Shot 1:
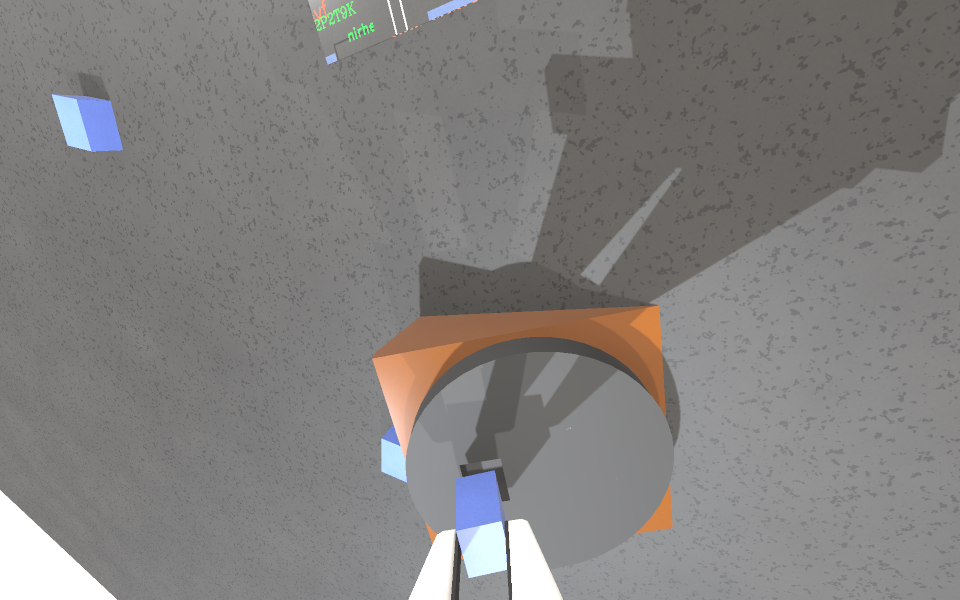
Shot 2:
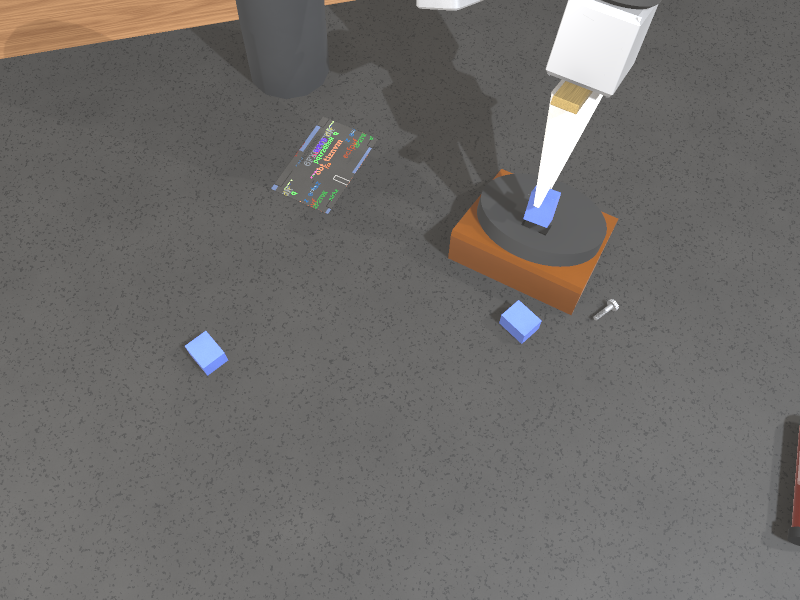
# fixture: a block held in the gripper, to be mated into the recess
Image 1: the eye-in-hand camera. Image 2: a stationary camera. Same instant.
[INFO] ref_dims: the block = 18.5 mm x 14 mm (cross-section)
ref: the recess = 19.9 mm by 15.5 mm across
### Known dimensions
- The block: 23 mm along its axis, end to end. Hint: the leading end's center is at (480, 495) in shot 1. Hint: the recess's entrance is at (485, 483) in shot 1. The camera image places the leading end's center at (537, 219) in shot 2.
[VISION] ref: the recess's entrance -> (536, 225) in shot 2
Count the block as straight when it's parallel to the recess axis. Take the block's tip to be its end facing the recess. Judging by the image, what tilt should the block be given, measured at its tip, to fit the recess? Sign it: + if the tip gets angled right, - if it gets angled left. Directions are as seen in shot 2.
-3.1°
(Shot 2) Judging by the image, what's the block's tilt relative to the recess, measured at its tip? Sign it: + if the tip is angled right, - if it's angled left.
3.1°
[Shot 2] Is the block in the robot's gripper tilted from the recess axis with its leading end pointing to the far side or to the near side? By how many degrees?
Near side, 4.7°
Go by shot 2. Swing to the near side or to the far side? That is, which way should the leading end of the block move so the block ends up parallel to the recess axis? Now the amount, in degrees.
Far side, 4.7°
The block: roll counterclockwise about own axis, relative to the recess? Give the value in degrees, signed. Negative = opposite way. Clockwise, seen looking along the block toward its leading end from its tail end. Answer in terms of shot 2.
0.0
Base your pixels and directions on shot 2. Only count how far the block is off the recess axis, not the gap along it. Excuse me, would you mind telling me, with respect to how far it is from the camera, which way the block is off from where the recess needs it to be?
Too near the camera
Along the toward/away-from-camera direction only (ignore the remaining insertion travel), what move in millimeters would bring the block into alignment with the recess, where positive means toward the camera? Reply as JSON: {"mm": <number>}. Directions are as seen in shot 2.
{"mm": -2}
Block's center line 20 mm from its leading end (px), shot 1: (484, 541)
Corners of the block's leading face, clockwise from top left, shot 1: (456, 478), (494, 470), (504, 512), (467, 520)
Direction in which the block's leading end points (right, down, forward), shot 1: [-0.06, -0.25, 0.97]
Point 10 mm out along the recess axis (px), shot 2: (540, 214)
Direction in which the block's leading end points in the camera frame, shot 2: [-0.16, 0.78, 0.61]
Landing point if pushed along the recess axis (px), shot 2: (535, 225)
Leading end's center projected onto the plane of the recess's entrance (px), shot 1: (480, 483)
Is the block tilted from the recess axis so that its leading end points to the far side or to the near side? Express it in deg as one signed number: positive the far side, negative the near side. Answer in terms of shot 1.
+4.4
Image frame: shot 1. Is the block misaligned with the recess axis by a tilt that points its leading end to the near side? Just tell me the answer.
No
